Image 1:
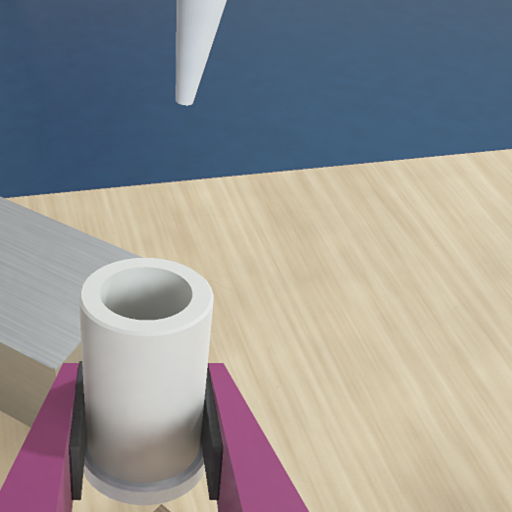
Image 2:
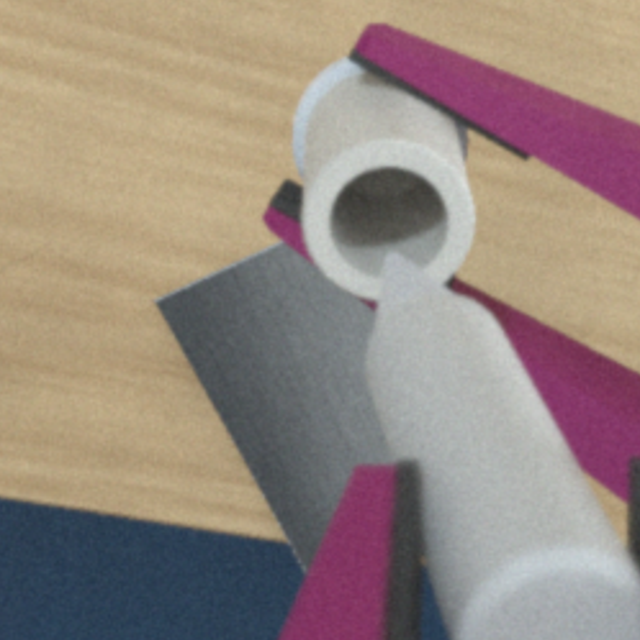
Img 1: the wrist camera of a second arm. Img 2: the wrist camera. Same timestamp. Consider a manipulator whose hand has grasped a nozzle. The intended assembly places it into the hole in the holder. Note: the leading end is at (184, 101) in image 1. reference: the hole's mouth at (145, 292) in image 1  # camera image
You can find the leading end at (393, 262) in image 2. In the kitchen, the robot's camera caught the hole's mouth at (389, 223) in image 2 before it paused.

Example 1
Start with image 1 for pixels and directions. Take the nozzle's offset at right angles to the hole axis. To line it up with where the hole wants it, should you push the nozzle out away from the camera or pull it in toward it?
Pull in

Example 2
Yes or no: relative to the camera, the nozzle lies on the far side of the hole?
Yes

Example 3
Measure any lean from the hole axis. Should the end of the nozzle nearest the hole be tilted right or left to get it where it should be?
right

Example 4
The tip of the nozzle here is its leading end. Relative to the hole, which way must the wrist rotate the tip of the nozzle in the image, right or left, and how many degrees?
Right, 6 degrees
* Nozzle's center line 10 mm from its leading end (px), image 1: (198, 16)
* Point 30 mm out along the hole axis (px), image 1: (149, 82)
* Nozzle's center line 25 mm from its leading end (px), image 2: (427, 341)
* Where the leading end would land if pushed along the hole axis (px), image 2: (384, 179)
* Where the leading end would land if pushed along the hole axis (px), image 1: (175, 281)

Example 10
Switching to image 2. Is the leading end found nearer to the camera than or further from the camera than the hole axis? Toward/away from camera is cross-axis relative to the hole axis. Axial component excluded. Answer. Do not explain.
Nearer

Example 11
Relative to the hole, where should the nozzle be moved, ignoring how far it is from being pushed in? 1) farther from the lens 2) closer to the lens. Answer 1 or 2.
1
